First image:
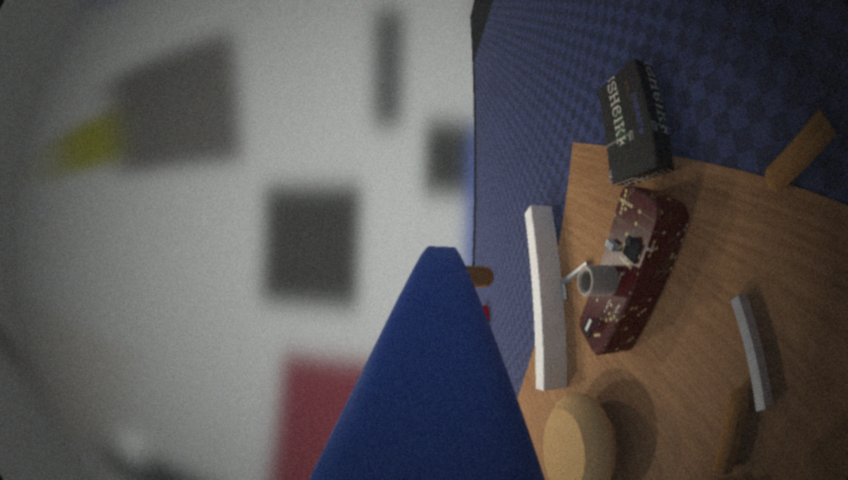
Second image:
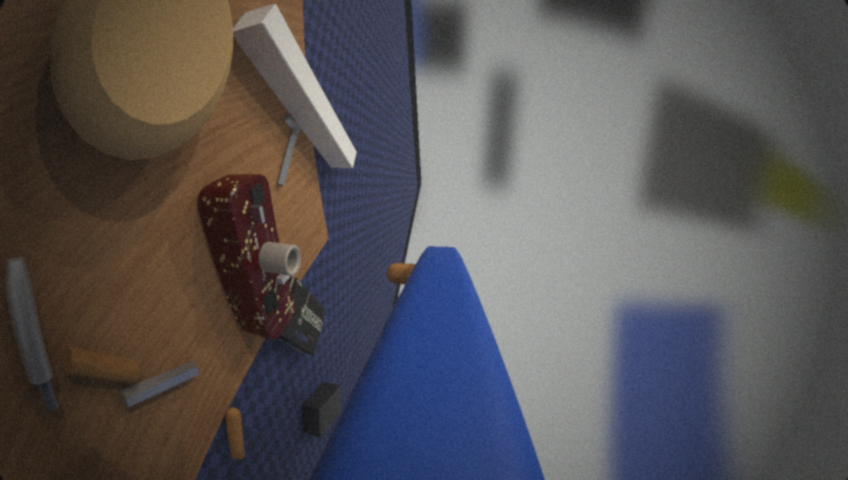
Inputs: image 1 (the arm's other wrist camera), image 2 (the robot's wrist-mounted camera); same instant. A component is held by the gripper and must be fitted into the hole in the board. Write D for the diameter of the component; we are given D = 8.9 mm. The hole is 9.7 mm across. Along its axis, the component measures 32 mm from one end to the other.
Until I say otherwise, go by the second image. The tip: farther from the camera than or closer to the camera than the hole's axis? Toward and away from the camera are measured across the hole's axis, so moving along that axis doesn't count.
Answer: Farther
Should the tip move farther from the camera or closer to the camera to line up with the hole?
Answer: Closer
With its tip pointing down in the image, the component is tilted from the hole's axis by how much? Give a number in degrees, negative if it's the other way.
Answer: 4
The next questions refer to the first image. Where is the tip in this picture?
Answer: [493, 277]
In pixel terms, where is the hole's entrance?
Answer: [584, 280]
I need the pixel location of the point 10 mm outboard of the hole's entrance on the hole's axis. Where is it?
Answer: [566, 281]
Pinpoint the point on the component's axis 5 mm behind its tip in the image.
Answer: [482, 276]
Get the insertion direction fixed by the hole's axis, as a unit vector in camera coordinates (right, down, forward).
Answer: [1.00, 0.03, 0.02]
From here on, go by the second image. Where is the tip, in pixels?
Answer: [386, 273]
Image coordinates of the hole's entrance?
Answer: [293, 260]
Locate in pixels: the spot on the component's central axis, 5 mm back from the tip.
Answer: [398, 273]
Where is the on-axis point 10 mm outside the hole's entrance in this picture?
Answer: [312, 263]
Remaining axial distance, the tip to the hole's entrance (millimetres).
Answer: 44.1 mm
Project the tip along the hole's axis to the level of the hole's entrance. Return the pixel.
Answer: [295, 260]
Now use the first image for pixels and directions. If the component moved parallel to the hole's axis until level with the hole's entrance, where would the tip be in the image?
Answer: [583, 277]
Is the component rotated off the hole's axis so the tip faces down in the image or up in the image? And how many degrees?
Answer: 1° down
